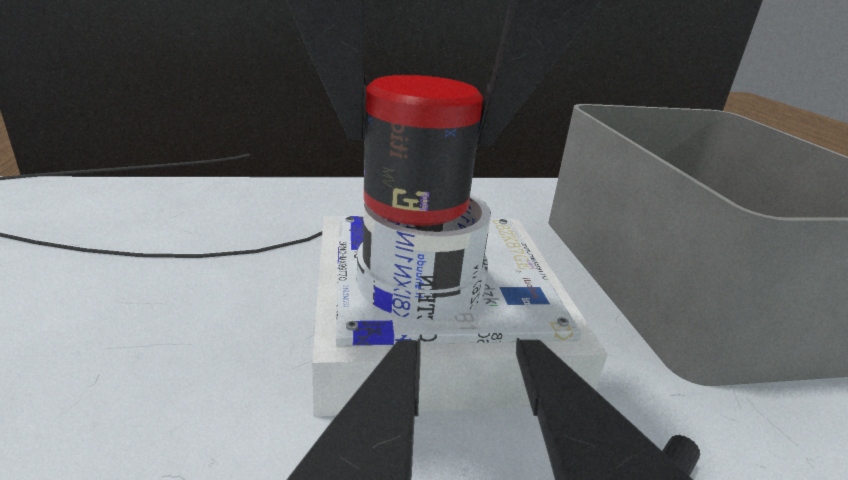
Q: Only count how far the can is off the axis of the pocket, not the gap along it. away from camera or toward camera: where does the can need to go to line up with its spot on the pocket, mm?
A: away from camera, 2 mm
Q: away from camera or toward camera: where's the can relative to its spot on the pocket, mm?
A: toward camera, 2 mm
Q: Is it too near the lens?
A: Yes
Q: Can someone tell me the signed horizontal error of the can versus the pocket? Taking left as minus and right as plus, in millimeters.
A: -4 mm
